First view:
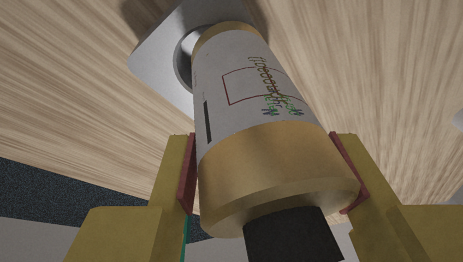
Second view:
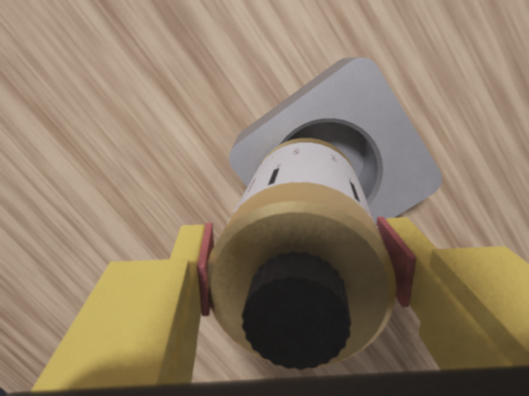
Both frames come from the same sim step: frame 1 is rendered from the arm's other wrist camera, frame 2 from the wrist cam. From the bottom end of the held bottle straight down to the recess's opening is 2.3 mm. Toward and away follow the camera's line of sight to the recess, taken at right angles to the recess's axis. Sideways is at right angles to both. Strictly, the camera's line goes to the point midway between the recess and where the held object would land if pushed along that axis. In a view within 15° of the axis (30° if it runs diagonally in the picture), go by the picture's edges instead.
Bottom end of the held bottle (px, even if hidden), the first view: [229, 61]
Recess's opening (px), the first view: [214, 68]
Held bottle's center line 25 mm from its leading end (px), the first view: [237, 85]
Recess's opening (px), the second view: [326, 174]
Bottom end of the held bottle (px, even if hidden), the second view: [305, 187]
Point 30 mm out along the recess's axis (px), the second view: [335, 196]
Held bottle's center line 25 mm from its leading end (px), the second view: [304, 204]
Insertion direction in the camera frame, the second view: [0.03, -0.34, 0.94]
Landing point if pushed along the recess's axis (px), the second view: [304, 185]
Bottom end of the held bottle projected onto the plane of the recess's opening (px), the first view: [229, 59]
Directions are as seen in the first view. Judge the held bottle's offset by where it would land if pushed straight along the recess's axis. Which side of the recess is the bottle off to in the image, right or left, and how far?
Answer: Right, 10.1 mm
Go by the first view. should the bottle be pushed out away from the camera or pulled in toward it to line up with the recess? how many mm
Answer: pushed out away from the camera, 5.2 mm
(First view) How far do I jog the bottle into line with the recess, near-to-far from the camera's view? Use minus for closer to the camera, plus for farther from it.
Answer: +5.2 mm
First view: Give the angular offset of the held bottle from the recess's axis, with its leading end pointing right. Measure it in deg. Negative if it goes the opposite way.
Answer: -5
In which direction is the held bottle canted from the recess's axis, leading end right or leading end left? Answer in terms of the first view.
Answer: Left
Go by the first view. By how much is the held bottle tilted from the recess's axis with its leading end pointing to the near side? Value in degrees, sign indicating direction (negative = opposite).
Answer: 2
